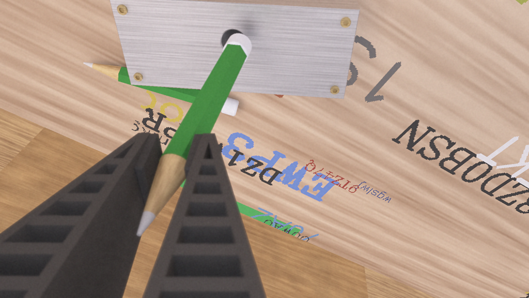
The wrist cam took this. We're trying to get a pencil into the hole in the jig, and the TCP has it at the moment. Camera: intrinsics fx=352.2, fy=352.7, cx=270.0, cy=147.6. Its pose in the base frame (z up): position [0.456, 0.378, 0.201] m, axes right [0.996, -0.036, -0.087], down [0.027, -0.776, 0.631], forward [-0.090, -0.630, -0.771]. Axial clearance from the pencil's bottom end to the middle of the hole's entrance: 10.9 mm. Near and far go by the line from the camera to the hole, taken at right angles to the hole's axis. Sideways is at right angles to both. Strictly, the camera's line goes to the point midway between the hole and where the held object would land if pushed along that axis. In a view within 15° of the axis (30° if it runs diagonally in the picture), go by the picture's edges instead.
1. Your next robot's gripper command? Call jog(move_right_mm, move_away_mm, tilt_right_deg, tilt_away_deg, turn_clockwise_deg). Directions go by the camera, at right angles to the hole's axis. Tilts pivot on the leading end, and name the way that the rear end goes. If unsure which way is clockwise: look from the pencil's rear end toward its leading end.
jog(-3.1, 5.7, 4, -5, 0)
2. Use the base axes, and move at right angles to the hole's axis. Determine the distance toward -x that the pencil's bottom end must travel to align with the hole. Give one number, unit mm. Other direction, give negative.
5.3
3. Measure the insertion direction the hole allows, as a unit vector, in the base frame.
[0.00, 0.00, -1.00]
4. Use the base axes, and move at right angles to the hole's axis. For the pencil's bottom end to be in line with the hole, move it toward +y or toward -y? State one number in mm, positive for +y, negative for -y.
-3.8
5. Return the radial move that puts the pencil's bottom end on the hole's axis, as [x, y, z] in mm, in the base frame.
[-5.3, -3.8, 0.0]
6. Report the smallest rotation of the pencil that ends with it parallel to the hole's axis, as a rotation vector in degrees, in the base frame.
[-3, 6, 0]
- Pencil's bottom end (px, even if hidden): (240, 44)
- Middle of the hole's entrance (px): (233, 42)
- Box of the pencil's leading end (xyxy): [230, 34, 250, 53]
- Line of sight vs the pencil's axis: 30.4°
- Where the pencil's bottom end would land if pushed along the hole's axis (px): (243, 34)
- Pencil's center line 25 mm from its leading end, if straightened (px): (230, 69)
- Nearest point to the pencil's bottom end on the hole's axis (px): (229, 52)
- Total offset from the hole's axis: 6.5 mm
